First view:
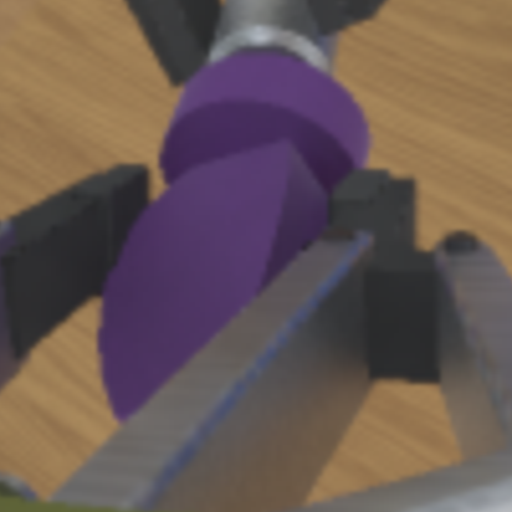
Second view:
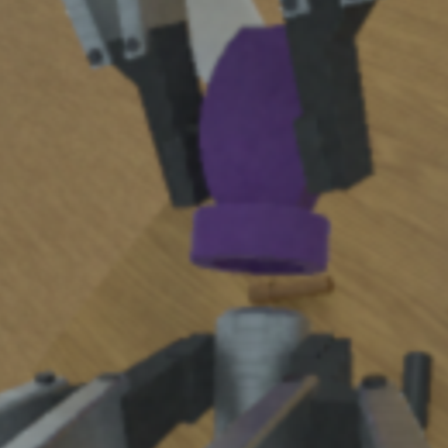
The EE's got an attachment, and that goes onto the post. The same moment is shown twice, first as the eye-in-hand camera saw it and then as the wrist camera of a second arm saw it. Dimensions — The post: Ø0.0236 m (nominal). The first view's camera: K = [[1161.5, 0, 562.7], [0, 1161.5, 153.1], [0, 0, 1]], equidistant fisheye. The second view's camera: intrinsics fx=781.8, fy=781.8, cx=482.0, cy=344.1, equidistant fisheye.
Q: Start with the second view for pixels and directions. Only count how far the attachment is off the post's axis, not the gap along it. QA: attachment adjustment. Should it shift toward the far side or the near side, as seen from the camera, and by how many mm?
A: Near side, 2 mm
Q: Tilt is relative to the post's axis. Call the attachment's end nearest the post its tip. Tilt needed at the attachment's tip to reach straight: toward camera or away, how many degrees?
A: Toward, 4°
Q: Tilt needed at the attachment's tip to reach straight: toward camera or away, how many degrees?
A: Toward, 4°
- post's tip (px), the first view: (267, 83)
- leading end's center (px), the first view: (272, 130)
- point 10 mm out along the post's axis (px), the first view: (259, 121)
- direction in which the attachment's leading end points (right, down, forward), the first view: [0.02, -0.68, 0.73]
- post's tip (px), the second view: (264, 313)
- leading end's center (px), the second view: (258, 266)
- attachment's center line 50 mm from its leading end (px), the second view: (275, 78)
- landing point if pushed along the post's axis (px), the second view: (256, 314)
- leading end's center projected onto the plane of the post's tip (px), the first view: (282, 83)
